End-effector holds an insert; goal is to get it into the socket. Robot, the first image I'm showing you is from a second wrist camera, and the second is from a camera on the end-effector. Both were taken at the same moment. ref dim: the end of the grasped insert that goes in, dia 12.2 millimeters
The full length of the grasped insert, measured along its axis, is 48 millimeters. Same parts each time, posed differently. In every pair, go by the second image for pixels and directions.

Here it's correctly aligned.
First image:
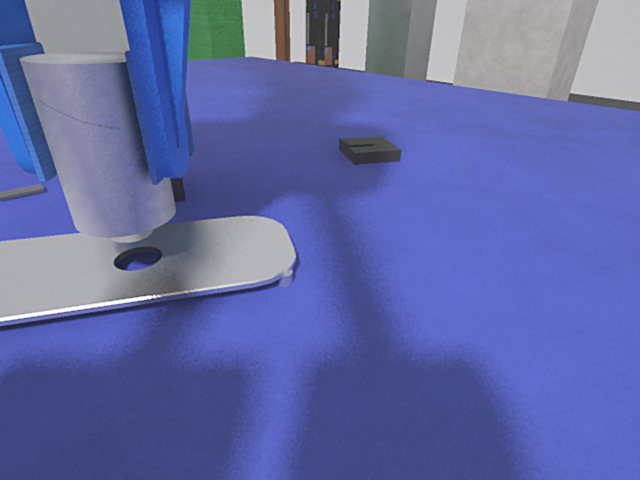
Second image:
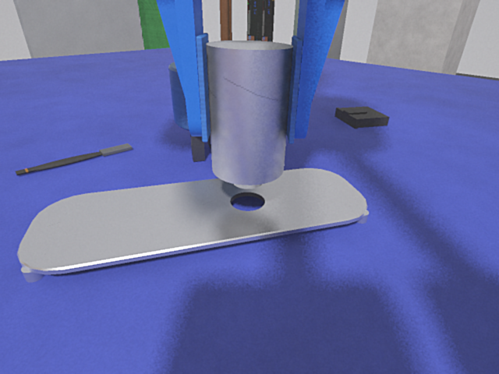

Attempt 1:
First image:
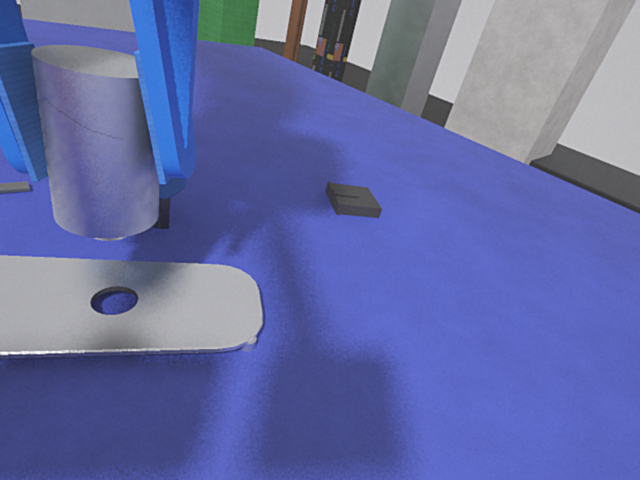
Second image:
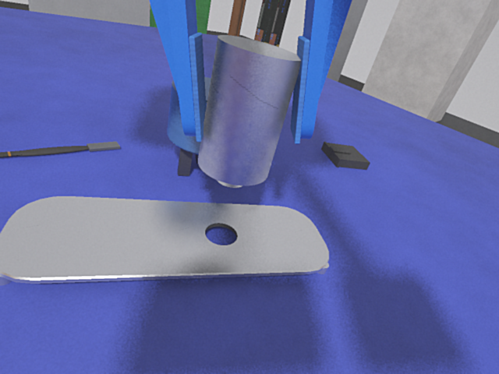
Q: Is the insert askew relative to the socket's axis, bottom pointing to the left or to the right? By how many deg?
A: 0°
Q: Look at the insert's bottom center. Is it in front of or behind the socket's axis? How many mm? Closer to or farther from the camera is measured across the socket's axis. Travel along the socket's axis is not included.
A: Behind, 2 mm
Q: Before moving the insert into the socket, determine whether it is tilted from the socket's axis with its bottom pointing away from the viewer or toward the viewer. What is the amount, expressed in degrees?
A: 0°
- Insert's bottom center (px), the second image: (230, 179)
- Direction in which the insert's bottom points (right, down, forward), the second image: [-0.24, 0.83, 0.51]

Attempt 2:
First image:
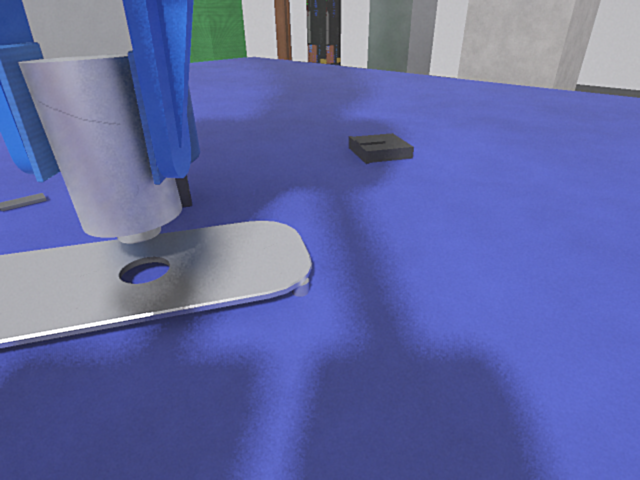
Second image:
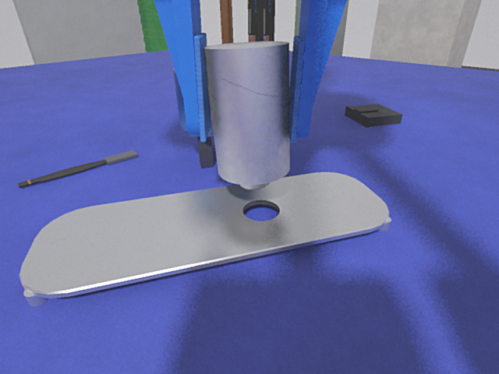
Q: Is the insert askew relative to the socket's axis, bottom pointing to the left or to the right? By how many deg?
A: Right, 3°
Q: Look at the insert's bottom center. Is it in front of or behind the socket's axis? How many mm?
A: Behind, 7 mm
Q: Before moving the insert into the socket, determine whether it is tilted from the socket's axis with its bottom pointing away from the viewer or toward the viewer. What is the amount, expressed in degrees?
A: Toward, 2°
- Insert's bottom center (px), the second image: (254, 182)
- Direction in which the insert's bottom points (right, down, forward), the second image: [0.05, 0.88, 0.47]

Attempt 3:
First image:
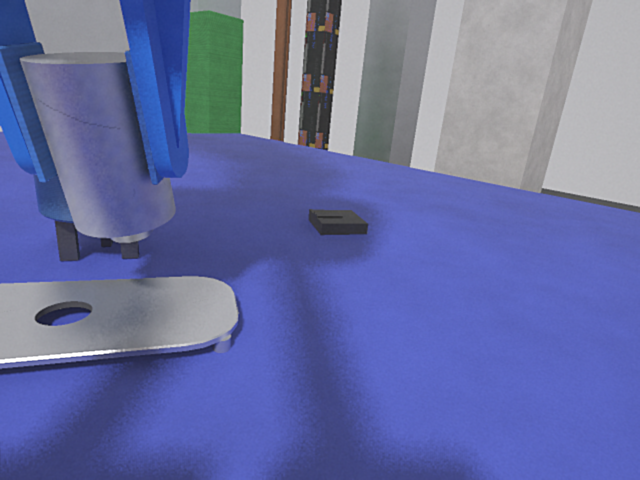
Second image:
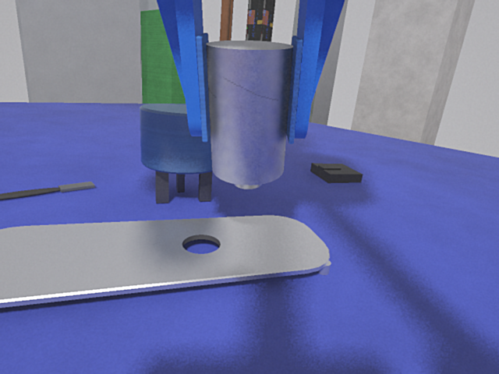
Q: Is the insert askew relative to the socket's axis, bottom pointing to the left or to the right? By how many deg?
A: Right, 5°
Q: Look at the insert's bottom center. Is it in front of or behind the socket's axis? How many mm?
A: Behind, 11 mm
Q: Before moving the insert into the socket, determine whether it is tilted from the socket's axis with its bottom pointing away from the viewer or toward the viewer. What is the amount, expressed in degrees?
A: Away, 11°
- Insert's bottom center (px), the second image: (247, 181)
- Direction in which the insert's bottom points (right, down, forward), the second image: [-0.03, 0.87, 0.50]

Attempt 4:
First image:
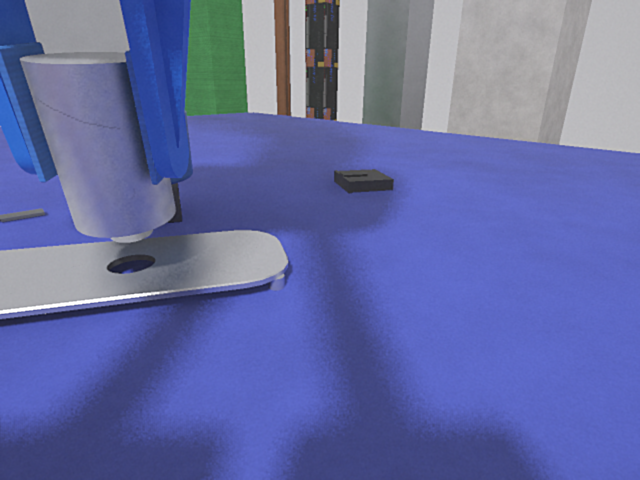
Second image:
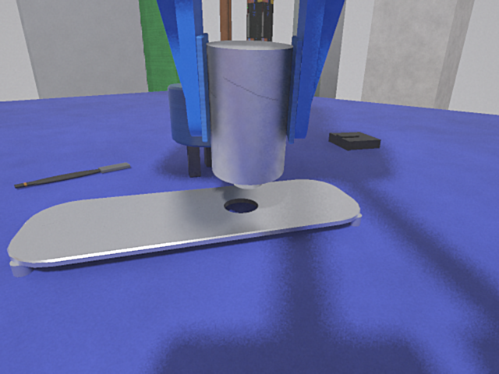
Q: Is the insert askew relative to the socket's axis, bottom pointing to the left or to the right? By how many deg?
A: 0°
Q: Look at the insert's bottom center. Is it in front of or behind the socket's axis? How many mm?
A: In front, 2 mm
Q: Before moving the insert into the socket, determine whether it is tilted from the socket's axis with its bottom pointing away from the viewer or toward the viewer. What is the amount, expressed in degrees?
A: Away, 8°
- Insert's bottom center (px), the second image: (247, 181)
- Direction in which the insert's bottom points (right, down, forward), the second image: [-0.03, 0.87, 0.50]
